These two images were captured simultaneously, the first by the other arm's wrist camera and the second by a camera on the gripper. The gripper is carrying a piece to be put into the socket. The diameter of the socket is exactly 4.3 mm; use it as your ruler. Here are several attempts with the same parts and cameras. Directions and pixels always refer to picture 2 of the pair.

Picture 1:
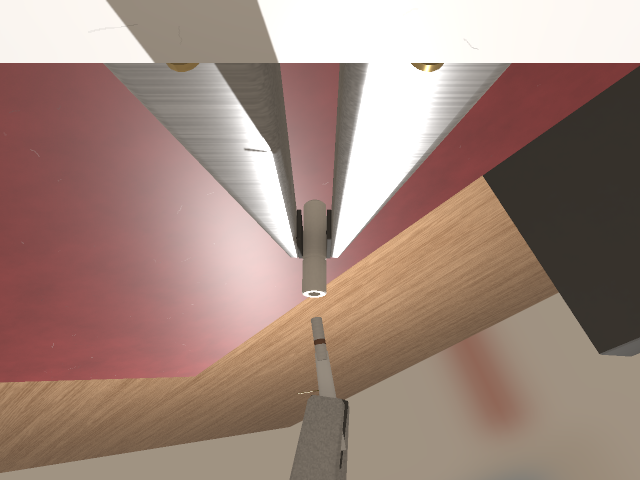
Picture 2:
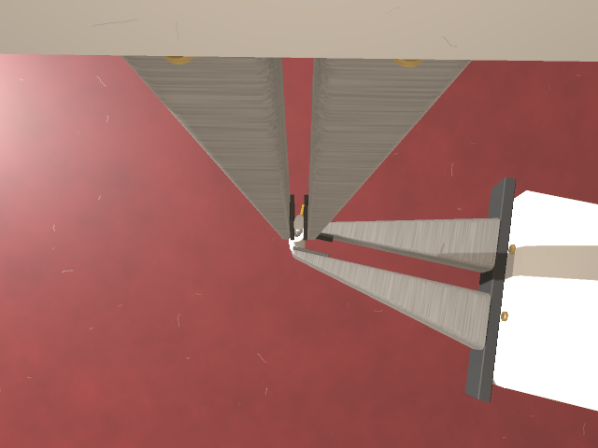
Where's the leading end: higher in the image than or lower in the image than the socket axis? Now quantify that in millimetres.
Lower, 1.0 mm

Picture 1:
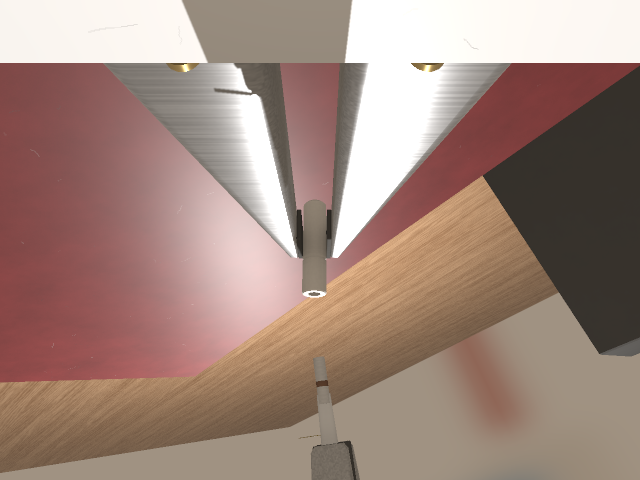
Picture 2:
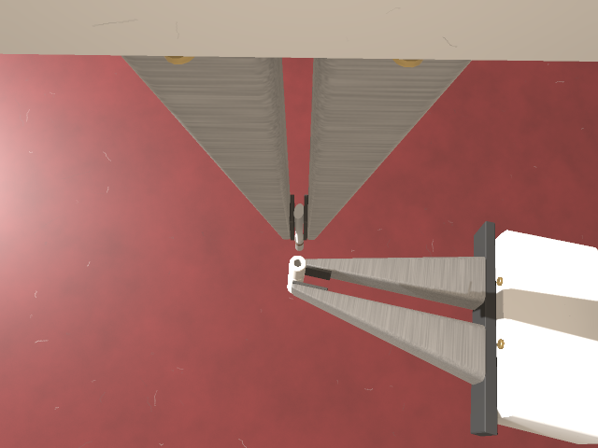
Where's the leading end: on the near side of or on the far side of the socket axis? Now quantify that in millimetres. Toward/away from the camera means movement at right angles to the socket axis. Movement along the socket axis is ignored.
Near side, 1.7 mm

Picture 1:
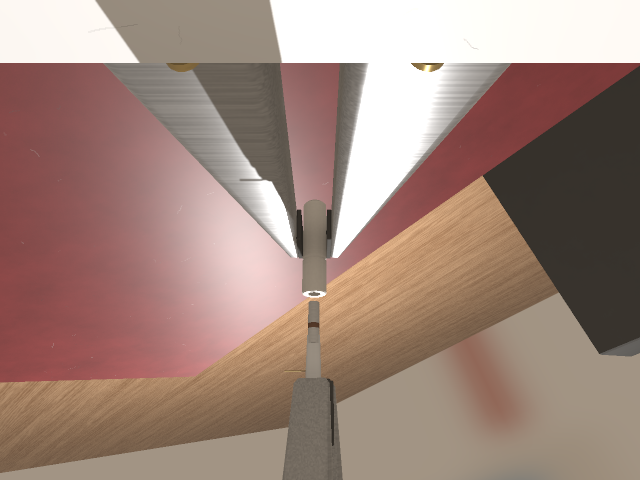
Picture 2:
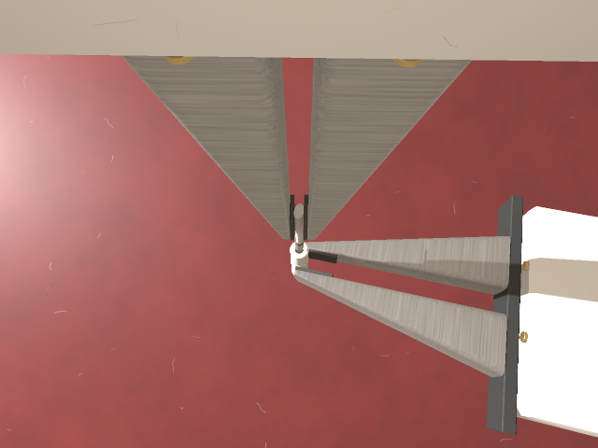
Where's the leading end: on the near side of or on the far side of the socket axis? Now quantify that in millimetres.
Far side, 0.1 mm

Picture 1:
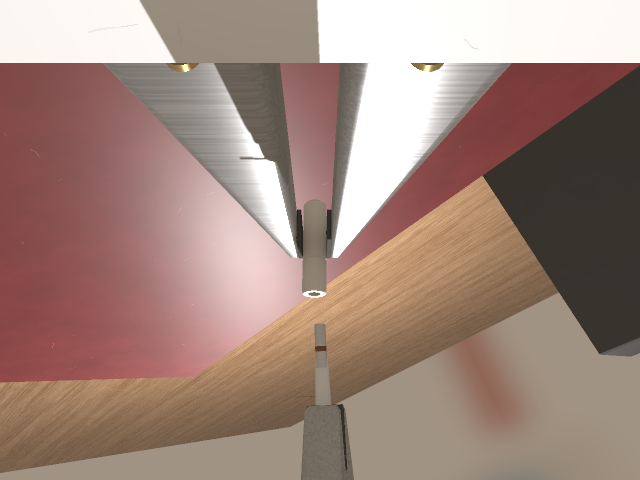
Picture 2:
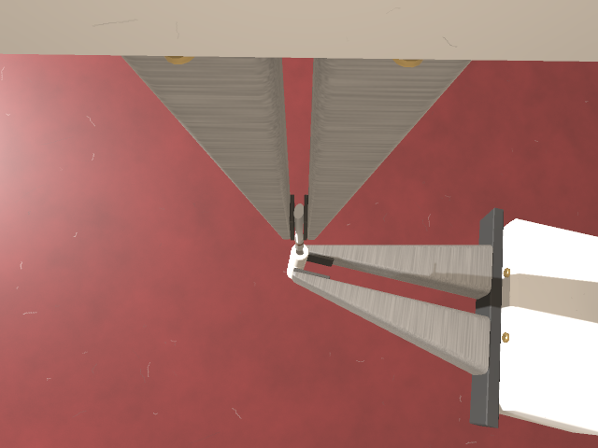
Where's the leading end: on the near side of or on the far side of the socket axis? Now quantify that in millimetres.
Near side, 2.1 mm
